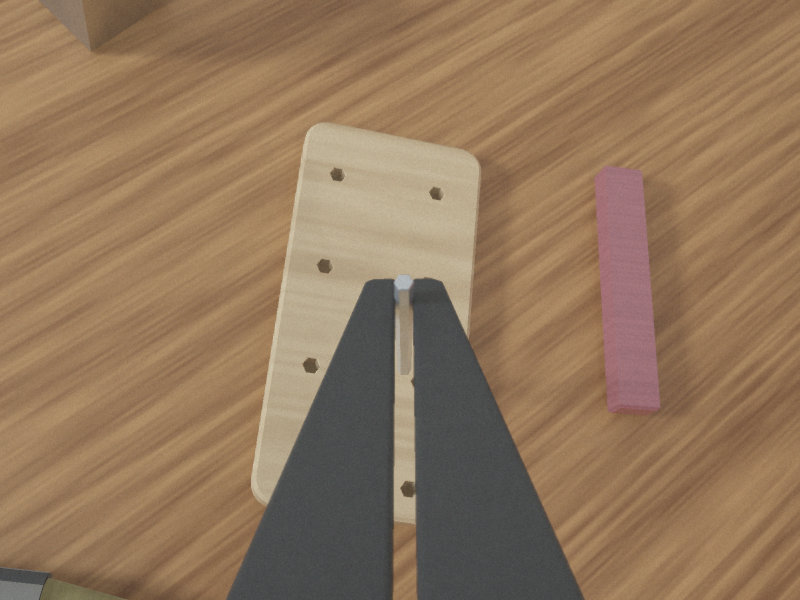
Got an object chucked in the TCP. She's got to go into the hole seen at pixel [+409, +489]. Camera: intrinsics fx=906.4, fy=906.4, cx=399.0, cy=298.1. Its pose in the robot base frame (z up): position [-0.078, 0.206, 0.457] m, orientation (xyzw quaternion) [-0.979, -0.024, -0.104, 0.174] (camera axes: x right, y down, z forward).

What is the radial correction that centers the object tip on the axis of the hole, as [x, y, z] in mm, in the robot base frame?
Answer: [3.9, -27.5, 0.0]
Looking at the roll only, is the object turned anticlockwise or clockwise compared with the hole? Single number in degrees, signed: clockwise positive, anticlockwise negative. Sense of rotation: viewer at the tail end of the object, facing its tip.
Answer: -6
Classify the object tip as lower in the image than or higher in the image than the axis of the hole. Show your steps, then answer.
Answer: Tip at x=404, y=369, hole at x=409, y=489
Gap along the axis ≈ 10.4 mm
Pushed straight in, it lands at x=395, y=380
Its miss has a component of 108.5 px toward the top of the picture
Scale that way ≈ 3.93 px/mm
Offset = 108.5 / 3.93 = 27.6 mm
So: Higher
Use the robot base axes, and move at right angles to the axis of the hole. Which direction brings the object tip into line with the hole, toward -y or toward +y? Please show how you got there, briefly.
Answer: Move to the right ≈ 3.6 mm, along [1.00, 0.01, 0.00]
Move toward the bottom of the picture ≈ 27.6 mm, along [0.01, -1.00, 0.00]
y: 3.6 × 0.01 + 27.6 × -1.0 = -27.6 mm
So: -y
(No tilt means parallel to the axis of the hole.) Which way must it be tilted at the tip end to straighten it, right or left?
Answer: left
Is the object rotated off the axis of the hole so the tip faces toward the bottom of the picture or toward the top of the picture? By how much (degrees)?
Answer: 2° up
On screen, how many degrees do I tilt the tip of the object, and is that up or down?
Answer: 2°, down
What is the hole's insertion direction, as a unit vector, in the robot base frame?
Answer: [0.00, 0.00, -1.00]
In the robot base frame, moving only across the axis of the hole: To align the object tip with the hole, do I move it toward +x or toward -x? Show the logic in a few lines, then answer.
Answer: Move to the right ≈ 3.6 mm, along [1.00, 0.01, 0.00]
Move toward the bottom of the picture ≈ 27.6 mm, along [0.01, -1.00, 0.00]
x: 3.6 × 1.0 + 27.6 × 0.01 = 3.9 mm
So: +x
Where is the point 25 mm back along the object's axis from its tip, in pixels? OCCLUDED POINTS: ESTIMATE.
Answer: x=404, y=342
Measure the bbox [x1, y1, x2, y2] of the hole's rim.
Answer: [401, 480, 417, 497]
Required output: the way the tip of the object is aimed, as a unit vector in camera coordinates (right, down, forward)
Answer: [0.01, 0.31, 0.95]
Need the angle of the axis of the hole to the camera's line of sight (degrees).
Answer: 15
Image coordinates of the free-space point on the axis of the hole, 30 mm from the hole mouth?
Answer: x=440, y=469
